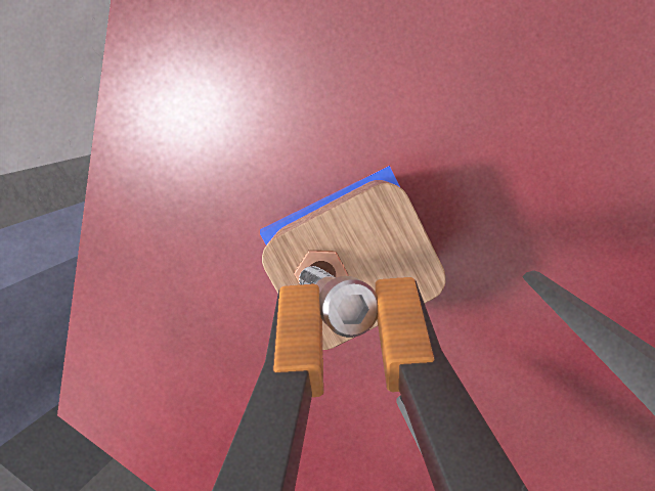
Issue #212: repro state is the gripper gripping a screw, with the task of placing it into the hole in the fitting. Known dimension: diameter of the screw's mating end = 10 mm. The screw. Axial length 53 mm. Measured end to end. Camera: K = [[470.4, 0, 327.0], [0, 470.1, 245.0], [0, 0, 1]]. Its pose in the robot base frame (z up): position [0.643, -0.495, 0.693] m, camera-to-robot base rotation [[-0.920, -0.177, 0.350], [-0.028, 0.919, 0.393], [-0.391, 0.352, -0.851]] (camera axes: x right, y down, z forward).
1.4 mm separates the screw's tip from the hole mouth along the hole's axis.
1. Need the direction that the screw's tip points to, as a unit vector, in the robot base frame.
[0.57, 0.31, -0.76]
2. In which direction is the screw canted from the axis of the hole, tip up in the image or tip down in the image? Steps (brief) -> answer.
Tip at [311, 278]
50 mm back along its center line: [349, 307]
If it were straight, that would be at [301, 324]
The difference has a component of 15.8 px up in the image
At about 3.59 px/mm, that's 15.8 / 3.59 = 4.4 mm
Its back end leans asin(4.4 / 50) = 5° that way, so its tip points down in the image
So: down
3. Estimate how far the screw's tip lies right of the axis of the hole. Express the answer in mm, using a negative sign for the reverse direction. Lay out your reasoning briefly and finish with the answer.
Tip at [311, 278], hole at [321, 275]
Gap along the axis ≈ 1.4 mm
Pushed straight in, it lands at [311, 277]
Its miss has a component of 9.6 px left
Scale that way ≈ 2.68 px/mm
Offset = 9.6 / 2.68 = 3.6 mm
So: -3.6
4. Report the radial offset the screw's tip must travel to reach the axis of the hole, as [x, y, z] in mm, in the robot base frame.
[-3.2, -1.2, -1.6]
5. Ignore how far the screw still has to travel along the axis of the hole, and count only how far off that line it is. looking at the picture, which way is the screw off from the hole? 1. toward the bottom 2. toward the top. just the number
1
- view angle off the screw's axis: 15 degrees
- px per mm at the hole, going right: 2.7
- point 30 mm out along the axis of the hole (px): [318, 298]
